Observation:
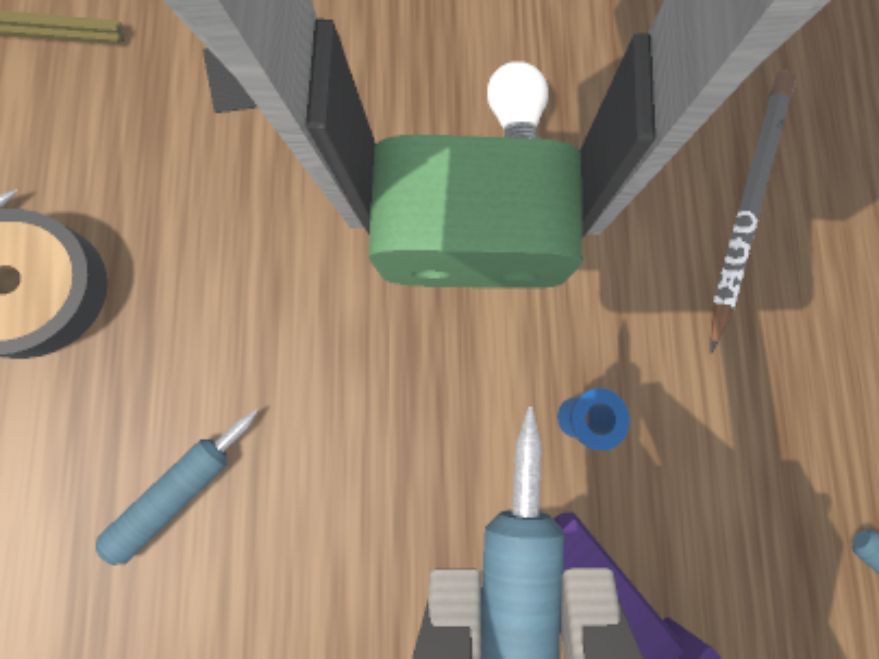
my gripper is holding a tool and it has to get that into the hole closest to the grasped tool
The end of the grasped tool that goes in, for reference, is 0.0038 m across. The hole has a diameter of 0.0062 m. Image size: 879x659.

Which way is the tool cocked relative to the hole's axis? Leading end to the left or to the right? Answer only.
right

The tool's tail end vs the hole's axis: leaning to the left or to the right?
left

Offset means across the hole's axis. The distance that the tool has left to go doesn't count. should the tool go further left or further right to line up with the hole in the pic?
further left

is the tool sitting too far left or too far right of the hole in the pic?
too far right

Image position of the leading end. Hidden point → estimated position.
(530, 406)

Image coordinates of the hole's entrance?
(519, 276)

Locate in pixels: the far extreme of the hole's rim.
(519, 279)

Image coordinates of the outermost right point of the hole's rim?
(539, 276)

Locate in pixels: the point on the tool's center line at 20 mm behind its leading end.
(523, 551)

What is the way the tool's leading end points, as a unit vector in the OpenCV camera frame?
[0.06, -0.97, 0.22]

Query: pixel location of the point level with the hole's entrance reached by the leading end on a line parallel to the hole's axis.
(530, 274)
